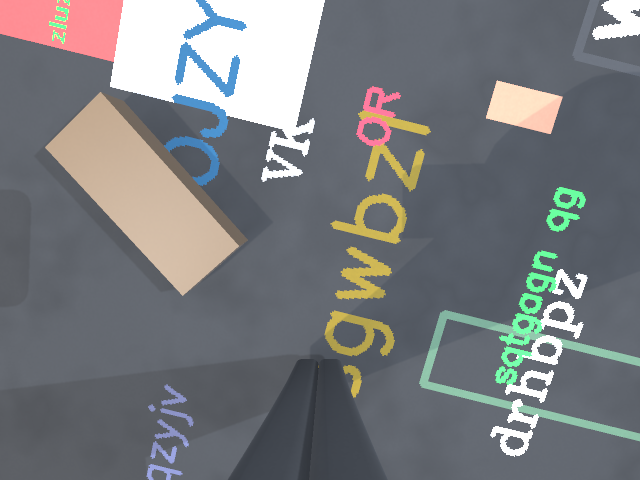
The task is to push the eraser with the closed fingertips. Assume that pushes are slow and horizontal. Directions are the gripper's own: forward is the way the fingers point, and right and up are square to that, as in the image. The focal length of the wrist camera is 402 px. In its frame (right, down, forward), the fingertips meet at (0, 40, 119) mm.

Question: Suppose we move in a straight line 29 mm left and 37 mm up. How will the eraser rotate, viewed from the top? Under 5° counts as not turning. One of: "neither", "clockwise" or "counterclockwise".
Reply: neither
